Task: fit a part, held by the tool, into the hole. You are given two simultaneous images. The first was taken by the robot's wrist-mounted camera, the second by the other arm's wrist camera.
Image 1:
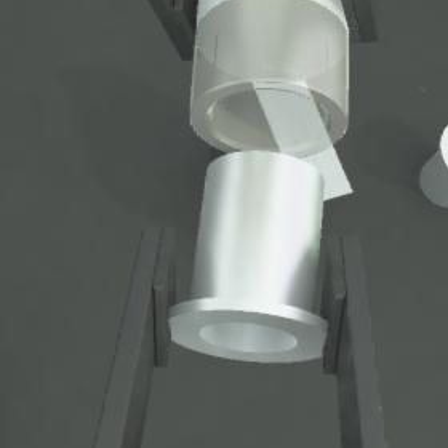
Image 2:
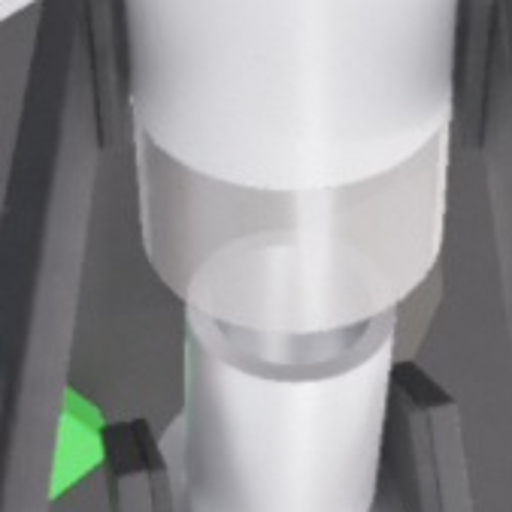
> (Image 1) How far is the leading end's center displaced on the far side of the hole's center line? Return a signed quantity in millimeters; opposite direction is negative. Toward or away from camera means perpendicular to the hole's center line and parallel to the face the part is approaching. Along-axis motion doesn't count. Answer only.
0.0

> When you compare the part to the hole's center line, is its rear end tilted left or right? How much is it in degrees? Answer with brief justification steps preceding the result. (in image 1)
Leading end at (265,179)
30 mm back along its center line: (248,335)
If it were straight, that would be at (258,336)
The difference has a component of 10.3 px left
At about 5.82 px/mm, that's 10.3 / 5.82 = 1.8 mm
Its rear end leans asin(1.8 / 30) = 3° that way, so its leading end points right
Final answer: left, 3°

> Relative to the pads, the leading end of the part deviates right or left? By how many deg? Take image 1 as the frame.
right, 3°

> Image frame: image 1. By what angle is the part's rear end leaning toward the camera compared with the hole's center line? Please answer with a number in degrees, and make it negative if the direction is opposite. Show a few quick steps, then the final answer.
If it were straight, the part would be seen about 64° from end-on
It's seen about 63° from end-on
Its rear end leans 64 - 63 = 1° toward the camera, so its leading end points away from the camera
Final answer: 1
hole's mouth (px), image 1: (268,123)
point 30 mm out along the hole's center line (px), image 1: (262,272)
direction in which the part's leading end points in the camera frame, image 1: [0.09, -0.92, 0.37]
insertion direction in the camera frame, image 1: [0.04, -0.93, 0.37]
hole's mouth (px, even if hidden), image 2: (292,221)
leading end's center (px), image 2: (291,302)
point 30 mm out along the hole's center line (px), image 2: (293,416)
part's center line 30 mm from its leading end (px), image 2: (277,488)
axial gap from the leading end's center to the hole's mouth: 11.8 mm
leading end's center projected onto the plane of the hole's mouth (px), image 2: (290,221)
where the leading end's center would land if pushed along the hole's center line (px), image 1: (267,124)
